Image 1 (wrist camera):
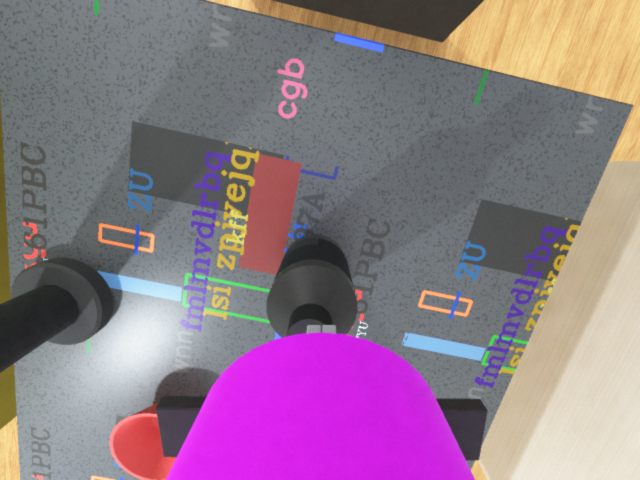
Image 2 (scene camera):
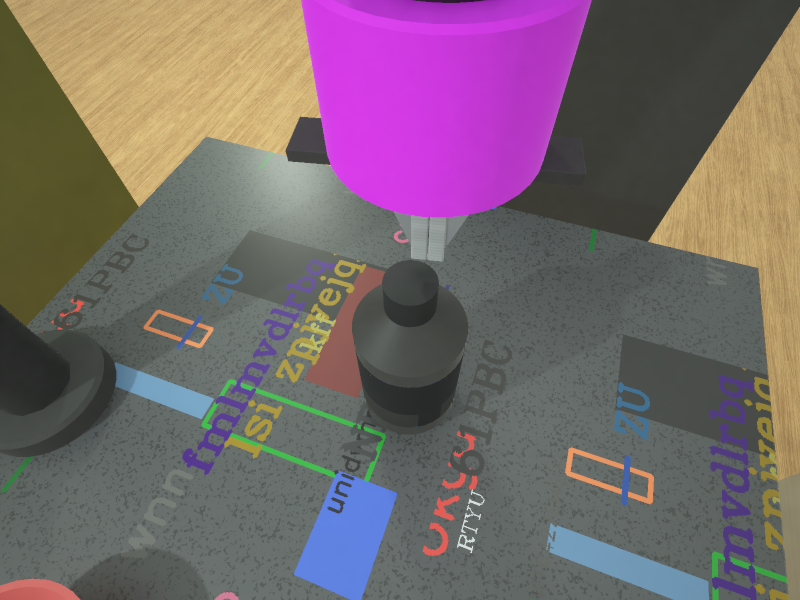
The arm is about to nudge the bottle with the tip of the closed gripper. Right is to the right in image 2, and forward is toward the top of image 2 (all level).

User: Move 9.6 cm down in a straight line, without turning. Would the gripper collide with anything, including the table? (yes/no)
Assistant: yes
